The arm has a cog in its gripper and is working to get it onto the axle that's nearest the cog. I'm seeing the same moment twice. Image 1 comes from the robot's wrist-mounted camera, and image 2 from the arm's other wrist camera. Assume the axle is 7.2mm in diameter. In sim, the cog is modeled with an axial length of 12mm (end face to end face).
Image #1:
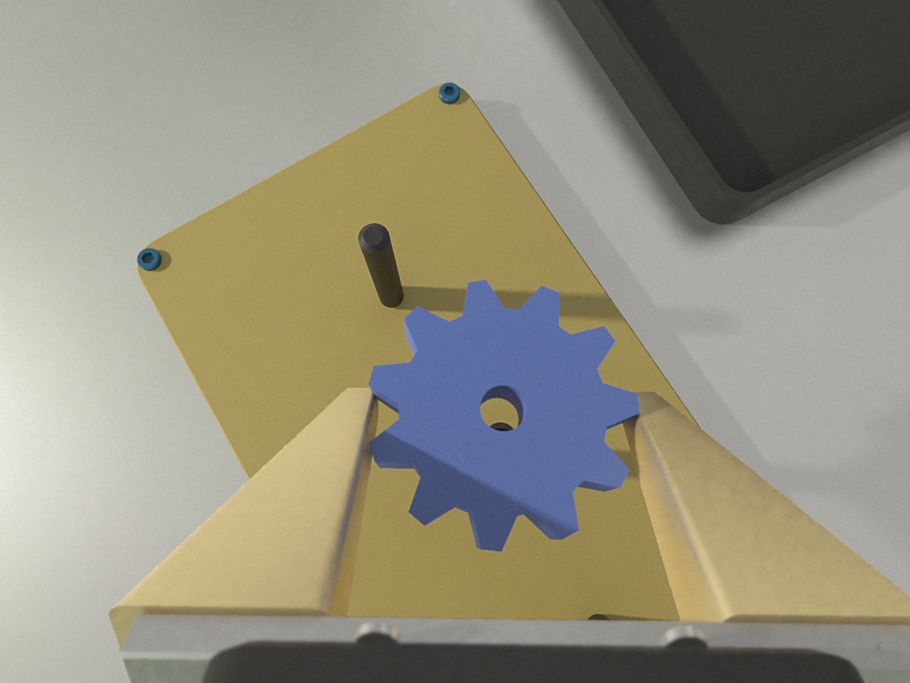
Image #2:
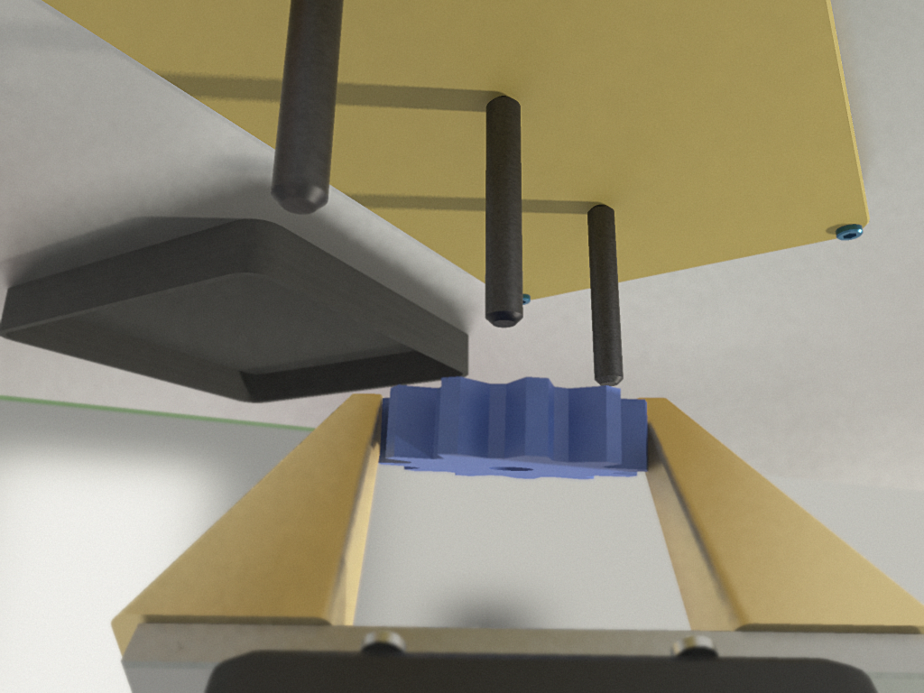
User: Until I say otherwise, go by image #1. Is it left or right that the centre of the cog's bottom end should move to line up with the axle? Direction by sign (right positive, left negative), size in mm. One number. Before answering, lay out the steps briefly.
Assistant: Leading end at [497, 419], axle at [500, 438]
Gap along the axis ≈ 14.7 mm
Pushed straight on, it lands at [493, 427]
Its miss has a component of 7.7 px left
Scale that way ≈ 4.72 px/mm
Offset = 7.7 / 4.72 = 1.6 mm
Answer: 1.6
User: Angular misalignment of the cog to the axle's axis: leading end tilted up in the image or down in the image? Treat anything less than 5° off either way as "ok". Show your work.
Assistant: Leading end at [497, 419]
10 mm back along its center line: [502, 410]
If it were straight, that would be at [500, 412]
The difference has a component of 2.6 px up in the image
At about 5.62 px/mm, that's 2.6 / 5.62 = 0.5 mm
Its tail end leans asin(0.5 / 10) = 3° that way, so its leading end points down in the image
Answer: ok
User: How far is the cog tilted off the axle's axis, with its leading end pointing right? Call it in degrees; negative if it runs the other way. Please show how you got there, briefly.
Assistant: Leading end at [497, 419]
10 mm back along its center line: [502, 410]
If it were straight, that would be at [500, 412]
The difference has a component of 1.6 px right
At about 5.63 px/mm, that's 1.6 / 5.63 = 0.3 mm
Its tail end leans asin(0.3 / 10) = 2° that way, so its leading end points left
Answer: -2
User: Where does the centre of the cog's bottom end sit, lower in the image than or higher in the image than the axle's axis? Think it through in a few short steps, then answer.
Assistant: Leading end at [497, 419], axle at [500, 438]
Gap along the axis ≈ 14.7 mm
Pushed straight on, it lands at [493, 427]
Its miss has a component of 11.6 px up in the image
Scale that way ≈ 4.75 px/mm
Offset = 11.6 / 4.75 = 2.4 mm
Answer: higher
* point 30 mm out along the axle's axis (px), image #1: [512, 423]
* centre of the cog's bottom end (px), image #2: [512, 403]
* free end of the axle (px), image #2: [504, 324]
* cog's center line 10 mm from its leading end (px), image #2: [511, 458]
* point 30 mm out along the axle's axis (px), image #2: [504, 485]
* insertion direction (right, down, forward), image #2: [0.01, -0.96, 0.29]
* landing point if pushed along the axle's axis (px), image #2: [512, 328]
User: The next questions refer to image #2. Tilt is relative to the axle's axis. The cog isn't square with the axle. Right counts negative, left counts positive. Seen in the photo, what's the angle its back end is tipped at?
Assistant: 2°
